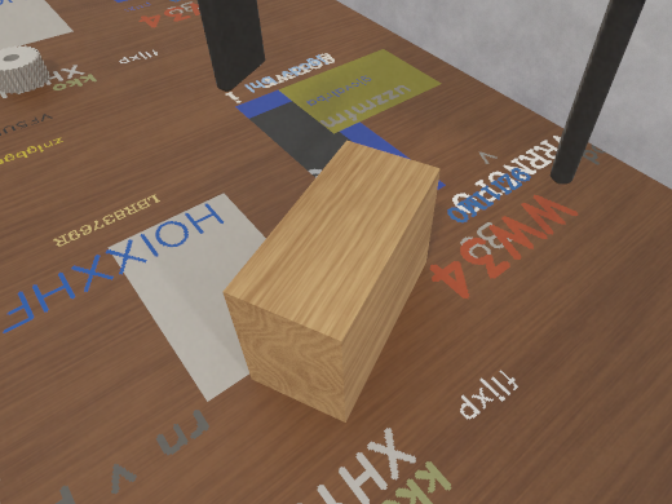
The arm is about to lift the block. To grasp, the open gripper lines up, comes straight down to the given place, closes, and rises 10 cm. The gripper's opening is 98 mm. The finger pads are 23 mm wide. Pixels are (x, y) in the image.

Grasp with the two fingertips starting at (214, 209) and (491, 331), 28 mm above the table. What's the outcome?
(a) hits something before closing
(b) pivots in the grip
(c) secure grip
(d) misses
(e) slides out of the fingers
c
